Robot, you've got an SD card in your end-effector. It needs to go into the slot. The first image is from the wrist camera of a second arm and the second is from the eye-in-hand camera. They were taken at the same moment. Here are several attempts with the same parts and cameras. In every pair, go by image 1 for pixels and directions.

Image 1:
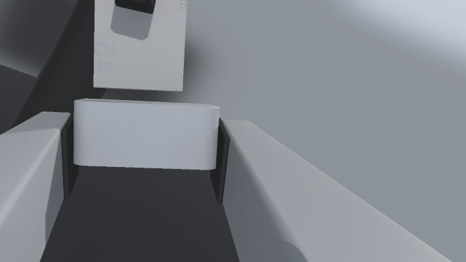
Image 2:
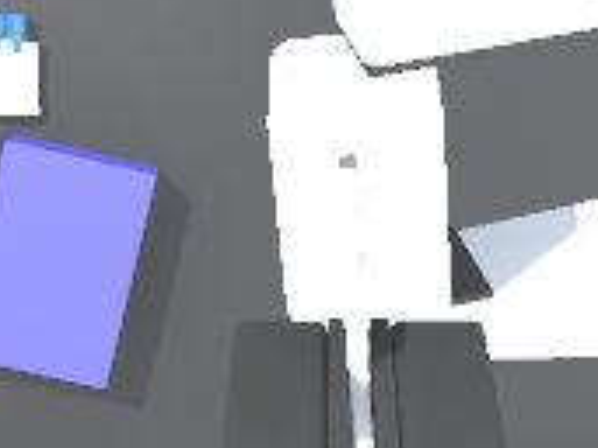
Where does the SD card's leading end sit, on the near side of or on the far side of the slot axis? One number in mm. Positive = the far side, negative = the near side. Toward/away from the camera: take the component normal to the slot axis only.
0.0

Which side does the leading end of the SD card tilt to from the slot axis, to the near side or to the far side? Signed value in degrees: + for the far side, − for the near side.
0

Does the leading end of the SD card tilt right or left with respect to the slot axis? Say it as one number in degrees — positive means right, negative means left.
0

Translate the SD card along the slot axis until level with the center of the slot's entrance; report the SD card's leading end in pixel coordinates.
(138, 101)

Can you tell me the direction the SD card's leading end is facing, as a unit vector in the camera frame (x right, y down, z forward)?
[-0.05, 0.99, 0.16]

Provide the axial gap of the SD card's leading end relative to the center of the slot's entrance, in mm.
3.3 mm

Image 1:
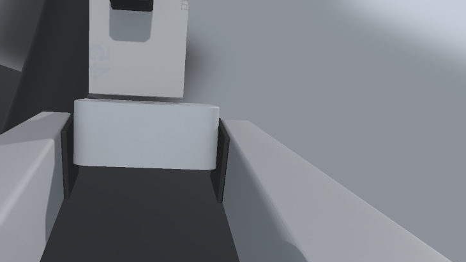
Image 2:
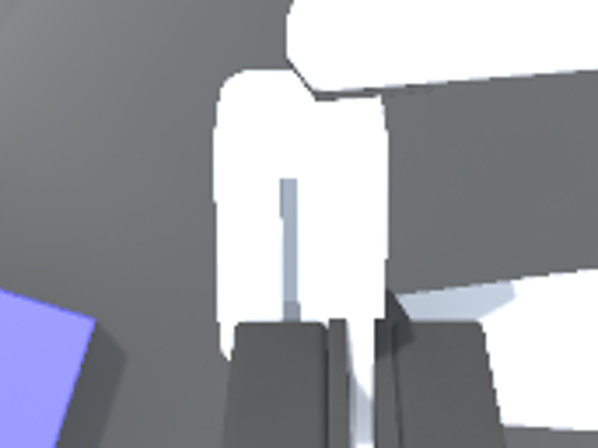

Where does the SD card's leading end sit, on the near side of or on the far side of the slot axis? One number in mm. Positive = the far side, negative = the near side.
-7.0

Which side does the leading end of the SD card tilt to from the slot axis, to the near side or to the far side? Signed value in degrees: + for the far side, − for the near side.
3

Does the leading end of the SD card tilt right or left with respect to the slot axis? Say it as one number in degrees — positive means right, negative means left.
0

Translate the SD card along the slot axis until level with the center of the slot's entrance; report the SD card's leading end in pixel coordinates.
(136, 102)

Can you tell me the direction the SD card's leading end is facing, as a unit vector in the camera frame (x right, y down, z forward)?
[-0.05, 0.98, 0.21]

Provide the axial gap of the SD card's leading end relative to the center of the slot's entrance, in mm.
1.7 mm

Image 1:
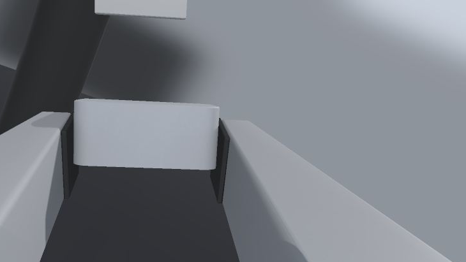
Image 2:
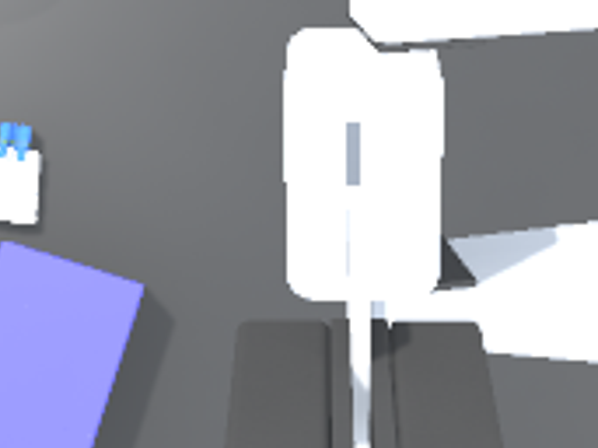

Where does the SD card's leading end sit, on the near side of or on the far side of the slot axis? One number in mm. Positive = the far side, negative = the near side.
0.0

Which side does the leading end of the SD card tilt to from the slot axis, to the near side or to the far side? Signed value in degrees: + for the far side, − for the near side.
0

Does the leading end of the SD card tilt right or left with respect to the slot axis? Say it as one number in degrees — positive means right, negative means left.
0

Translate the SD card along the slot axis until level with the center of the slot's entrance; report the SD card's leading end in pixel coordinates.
(138, 101)

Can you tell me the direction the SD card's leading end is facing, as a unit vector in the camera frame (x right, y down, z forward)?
[-0.05, 0.99, 0.16]

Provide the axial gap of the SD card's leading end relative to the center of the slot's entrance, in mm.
22.5 mm

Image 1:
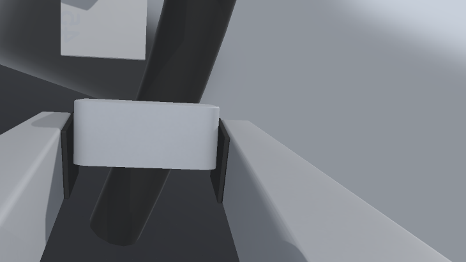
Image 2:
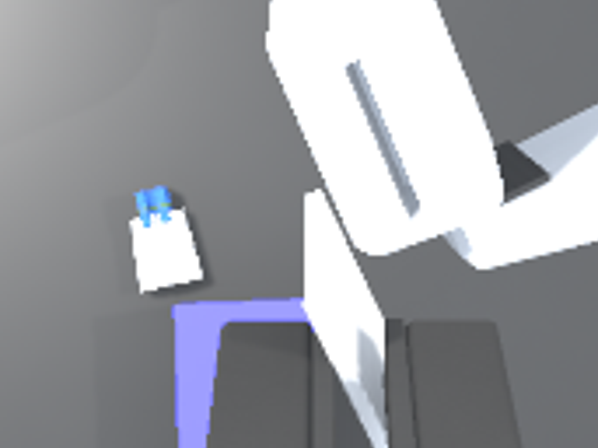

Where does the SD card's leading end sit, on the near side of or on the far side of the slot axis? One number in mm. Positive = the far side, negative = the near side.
10.1

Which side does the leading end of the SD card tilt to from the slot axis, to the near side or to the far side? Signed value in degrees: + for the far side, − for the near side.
0

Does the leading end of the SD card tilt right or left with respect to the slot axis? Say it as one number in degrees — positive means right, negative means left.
0

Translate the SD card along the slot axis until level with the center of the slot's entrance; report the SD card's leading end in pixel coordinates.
(102, 99)

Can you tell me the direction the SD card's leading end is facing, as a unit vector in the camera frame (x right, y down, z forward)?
[-0.05, 0.99, 0.16]

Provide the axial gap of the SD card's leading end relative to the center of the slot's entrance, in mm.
11.8 mm

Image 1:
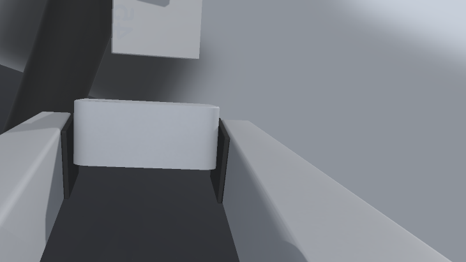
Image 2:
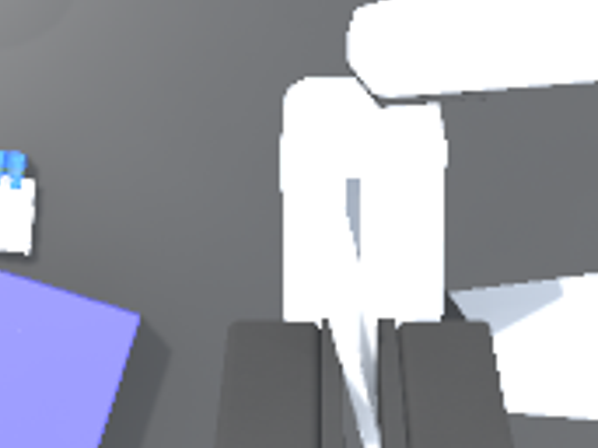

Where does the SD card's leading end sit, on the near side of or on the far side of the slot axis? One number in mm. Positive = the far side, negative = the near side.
0.1

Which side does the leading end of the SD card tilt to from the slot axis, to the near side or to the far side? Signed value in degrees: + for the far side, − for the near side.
0

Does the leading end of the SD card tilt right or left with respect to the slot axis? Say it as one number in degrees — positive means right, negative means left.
0

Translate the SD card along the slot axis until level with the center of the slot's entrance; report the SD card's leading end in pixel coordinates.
(154, 102)

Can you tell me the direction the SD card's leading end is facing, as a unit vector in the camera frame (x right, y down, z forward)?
[-0.05, 0.99, 0.16]

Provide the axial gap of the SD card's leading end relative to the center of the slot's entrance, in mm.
12.4 mm
